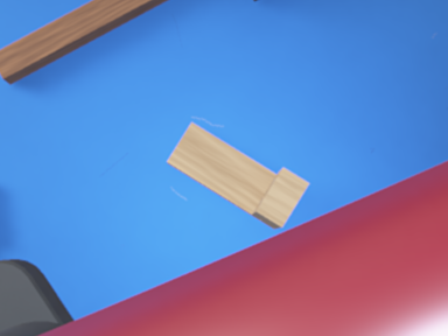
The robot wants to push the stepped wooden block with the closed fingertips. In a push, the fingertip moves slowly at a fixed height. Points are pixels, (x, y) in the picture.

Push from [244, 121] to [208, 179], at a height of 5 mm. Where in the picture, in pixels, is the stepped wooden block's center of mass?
[252, 186]

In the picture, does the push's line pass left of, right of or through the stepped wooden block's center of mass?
Left of it

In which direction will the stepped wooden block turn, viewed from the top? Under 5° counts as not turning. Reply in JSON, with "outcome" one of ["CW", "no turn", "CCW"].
{"outcome": "CCW"}
